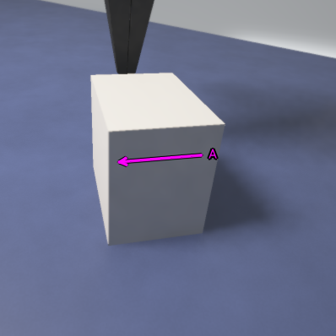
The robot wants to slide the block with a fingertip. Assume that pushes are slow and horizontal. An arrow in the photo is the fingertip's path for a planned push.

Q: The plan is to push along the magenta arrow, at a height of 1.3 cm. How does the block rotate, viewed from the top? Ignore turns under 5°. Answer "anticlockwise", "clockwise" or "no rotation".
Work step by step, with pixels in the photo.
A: The push goes from [201, 155] to [119, 161].
In the photo, it goes mostly left.
The center of mass is at [143, 150]. Projected to the push's height, it's at [141, 178].
The push's line passes above the center of mass.
Pushing left, above the center of mass, turns it counterclockwise.
Answer: anticlockwise
